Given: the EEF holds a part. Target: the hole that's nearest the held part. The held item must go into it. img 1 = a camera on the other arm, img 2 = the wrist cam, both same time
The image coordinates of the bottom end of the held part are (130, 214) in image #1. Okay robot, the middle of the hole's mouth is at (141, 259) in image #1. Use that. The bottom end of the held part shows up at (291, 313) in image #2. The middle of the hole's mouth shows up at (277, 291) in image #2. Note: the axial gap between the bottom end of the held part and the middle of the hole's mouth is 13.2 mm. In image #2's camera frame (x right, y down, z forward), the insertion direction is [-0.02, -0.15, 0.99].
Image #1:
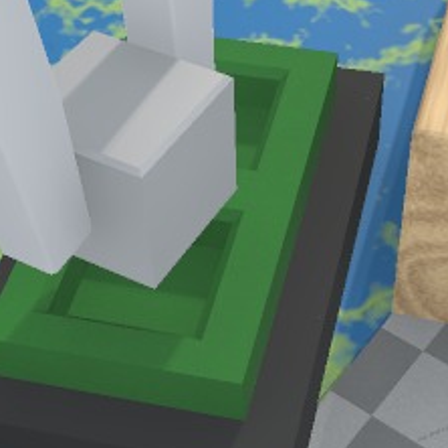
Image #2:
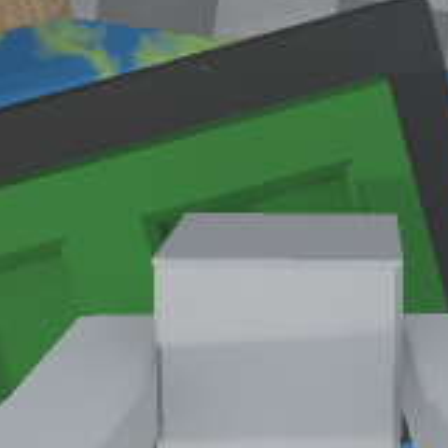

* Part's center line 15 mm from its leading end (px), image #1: (120, 139)
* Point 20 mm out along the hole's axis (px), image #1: (126, 174)
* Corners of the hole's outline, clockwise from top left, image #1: (94, 194), (232, 216), (194, 330), (45, 305)
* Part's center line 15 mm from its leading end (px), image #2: (283, 355)
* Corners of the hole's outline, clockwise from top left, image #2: (156, 225), (345, 173), (395, 356), (210, 406)
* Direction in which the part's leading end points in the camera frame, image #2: [0.05, -0.15, 0.99]
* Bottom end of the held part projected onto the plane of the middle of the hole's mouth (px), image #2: (290, 284)
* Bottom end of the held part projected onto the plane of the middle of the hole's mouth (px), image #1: (141, 268)
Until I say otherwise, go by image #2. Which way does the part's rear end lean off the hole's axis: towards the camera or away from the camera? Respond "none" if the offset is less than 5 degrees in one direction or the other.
none
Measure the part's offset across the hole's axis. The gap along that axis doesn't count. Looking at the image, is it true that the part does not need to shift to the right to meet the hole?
Yes
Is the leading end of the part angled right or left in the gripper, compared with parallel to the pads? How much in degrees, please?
3.9 degrees right
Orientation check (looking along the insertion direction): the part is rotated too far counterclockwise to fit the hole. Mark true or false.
False
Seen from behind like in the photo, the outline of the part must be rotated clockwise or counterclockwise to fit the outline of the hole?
counterclockwise
